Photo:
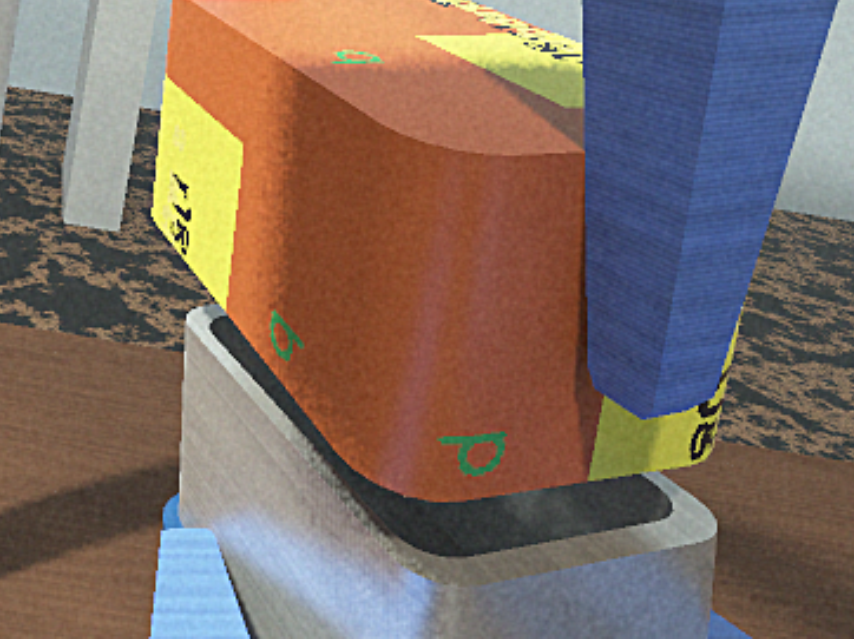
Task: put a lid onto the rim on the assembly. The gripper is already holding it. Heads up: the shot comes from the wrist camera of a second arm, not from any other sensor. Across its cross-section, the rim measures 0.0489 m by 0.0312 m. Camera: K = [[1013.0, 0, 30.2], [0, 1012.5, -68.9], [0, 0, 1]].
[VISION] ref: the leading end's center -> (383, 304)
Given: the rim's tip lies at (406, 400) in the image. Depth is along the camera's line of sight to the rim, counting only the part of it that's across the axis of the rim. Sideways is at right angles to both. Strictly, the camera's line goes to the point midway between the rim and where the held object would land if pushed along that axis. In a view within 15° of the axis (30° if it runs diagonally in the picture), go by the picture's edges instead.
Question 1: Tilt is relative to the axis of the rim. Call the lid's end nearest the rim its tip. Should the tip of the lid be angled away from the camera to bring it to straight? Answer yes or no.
no

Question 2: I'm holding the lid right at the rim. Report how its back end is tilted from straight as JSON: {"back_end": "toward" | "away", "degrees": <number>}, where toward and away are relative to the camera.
{"back_end": "toward", "degrees": 5}

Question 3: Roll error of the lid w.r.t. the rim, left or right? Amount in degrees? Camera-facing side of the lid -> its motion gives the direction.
0°

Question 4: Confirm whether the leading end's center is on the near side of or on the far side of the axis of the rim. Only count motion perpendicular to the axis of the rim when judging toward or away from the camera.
far side

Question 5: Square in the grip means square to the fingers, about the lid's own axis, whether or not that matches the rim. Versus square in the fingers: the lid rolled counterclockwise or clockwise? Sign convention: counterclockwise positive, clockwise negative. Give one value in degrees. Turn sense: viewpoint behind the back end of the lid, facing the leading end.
0

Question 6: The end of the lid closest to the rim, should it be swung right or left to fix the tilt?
It should be swung right.

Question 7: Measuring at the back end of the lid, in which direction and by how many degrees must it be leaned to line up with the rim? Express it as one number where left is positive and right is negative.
+4°

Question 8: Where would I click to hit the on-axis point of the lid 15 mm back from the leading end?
(402, 170)

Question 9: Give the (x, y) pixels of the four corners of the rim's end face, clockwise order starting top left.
(173, 308), (394, 285), (745, 533), (426, 596)

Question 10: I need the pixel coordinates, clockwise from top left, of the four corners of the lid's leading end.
(135, 200), (383, 185), (751, 459), (383, 516)

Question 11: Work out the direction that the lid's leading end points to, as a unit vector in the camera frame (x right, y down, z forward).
[-0.06, 0.98, 0.19]

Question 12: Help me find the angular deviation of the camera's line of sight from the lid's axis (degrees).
62

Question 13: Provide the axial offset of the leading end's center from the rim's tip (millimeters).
9.3

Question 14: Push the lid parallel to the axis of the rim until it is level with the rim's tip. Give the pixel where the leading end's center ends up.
(379, 389)

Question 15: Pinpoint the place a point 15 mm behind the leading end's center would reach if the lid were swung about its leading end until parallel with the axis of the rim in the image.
(391, 164)
